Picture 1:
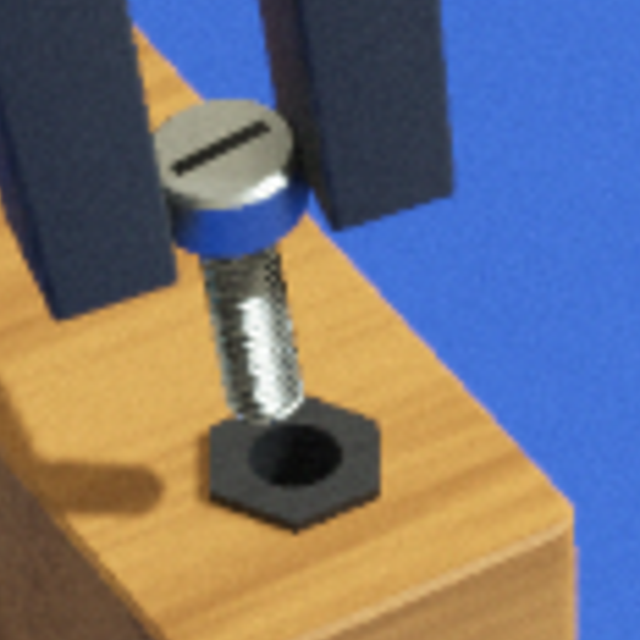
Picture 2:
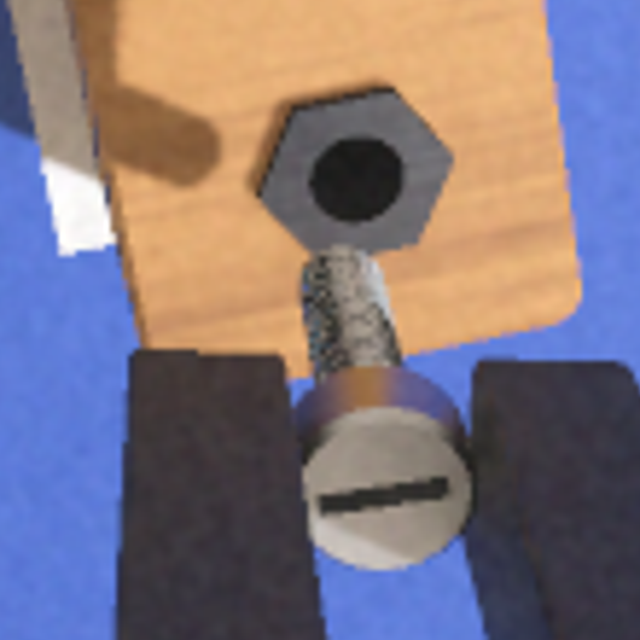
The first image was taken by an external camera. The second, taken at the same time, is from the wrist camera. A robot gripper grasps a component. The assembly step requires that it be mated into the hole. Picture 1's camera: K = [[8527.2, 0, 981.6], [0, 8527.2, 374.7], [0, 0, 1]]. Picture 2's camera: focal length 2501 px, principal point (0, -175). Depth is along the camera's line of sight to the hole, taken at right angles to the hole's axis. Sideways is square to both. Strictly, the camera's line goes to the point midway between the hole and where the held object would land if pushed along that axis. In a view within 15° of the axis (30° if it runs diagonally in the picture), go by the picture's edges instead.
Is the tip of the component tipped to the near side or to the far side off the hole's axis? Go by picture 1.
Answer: far side
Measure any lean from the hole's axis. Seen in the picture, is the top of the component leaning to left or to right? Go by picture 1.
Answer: left
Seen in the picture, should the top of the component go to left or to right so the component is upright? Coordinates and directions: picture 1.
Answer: right
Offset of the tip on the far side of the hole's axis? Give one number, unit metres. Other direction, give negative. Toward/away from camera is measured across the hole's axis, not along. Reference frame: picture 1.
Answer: -0.004
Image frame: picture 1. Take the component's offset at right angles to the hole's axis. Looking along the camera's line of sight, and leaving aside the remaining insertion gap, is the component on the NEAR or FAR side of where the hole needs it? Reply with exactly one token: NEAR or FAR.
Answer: NEAR
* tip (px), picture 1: (264, 396)
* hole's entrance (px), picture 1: (294, 455)
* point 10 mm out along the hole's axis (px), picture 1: (290, 355)
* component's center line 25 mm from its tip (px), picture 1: (220, 148)
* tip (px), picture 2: (340, 282)
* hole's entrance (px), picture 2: (357, 179)
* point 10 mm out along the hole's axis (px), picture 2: (387, 246)
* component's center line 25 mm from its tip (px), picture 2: (383, 495)
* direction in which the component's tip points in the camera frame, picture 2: [0.03, -0.33, 0.94]
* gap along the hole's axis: 0.009 m
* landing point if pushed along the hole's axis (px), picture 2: (313, 217)
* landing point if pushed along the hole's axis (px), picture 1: (269, 491)
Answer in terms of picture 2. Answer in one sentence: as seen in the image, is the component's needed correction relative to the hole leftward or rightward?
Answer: Its needed correction is rightward.
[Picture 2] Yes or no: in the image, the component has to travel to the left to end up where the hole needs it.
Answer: No
